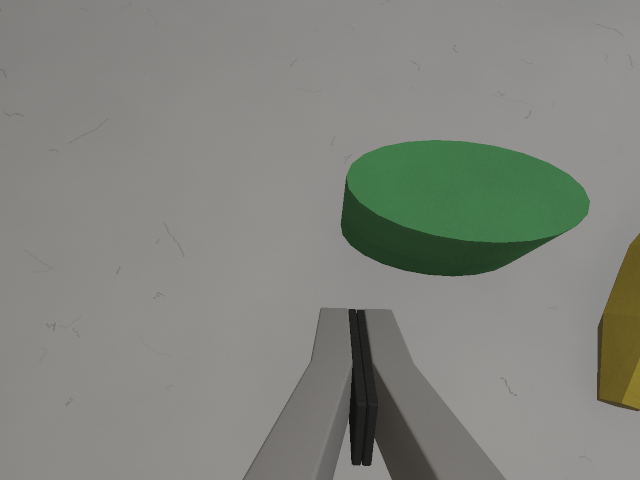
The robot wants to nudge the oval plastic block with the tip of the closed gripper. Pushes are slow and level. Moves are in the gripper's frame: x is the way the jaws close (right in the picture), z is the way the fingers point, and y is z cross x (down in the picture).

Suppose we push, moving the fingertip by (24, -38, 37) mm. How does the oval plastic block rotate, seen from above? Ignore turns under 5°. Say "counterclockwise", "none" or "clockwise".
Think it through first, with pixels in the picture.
The push goes from (354, 335) to (415, 197).
In the picture, it goes mostly up.
The center of mass is at (444, 214). Projected to the push's height, it's at (439, 220).
The push's line passes left of the center of mass.
Pushing up, left of the center of mass, turns it clockwise.
Answer: clockwise
